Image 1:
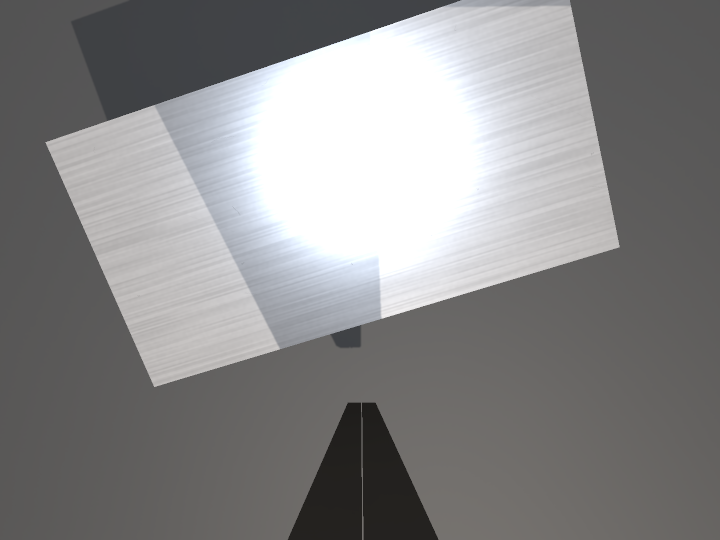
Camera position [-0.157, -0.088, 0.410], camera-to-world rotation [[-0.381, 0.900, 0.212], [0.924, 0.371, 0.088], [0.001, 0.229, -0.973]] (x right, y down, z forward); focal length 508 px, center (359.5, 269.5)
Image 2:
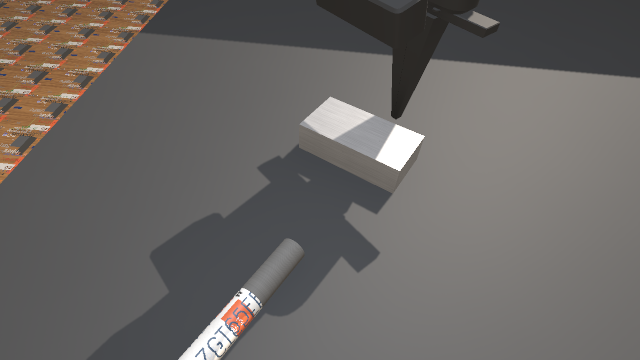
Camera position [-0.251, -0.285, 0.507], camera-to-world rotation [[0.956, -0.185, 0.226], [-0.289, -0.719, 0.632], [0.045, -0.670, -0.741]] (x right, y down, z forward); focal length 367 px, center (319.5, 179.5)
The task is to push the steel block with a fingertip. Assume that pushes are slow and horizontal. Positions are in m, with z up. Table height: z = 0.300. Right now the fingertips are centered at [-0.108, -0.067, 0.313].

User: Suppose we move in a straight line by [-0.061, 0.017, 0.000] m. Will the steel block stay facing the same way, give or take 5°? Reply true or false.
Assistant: false

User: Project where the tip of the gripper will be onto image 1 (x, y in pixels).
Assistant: [572, 169]
